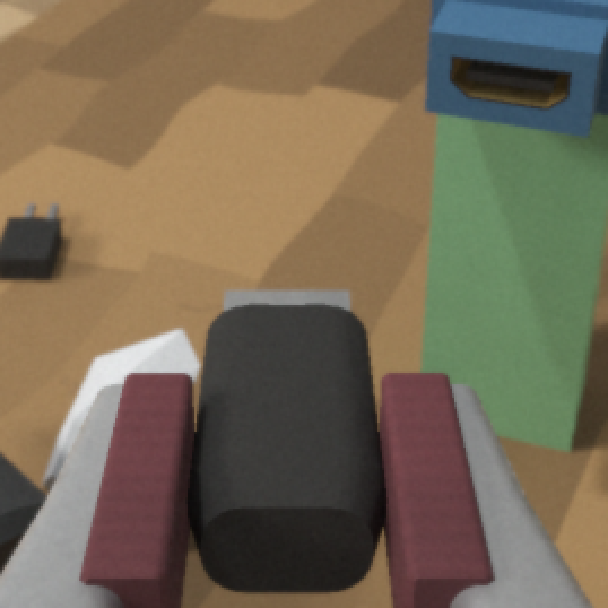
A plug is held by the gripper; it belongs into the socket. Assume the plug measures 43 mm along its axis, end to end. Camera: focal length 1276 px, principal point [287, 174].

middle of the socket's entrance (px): [508, 84]
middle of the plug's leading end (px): [287, 307]
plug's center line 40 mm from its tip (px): [287, 526]
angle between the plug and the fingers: 0°
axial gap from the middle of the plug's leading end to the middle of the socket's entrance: 36.4 mm
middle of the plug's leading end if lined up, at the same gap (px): [445, 241]
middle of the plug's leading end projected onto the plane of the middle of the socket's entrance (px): [372, 149]
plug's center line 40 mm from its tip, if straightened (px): [142, 573]
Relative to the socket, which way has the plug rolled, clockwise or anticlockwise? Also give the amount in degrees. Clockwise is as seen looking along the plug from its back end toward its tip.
anticlockwise, 1°
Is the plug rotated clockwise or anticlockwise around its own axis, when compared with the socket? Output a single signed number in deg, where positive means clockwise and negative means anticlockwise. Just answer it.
-1
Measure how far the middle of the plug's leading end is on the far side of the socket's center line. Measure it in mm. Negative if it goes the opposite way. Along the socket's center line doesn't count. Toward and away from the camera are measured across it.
18.1
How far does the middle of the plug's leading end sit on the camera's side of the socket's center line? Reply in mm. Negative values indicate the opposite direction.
-18.1
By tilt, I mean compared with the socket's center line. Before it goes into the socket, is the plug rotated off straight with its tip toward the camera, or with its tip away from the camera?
It's rotated with its tip away from the camera.
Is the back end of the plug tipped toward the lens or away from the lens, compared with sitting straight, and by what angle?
Toward the lens, 17°
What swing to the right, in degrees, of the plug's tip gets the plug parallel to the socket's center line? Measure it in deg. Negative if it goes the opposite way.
14
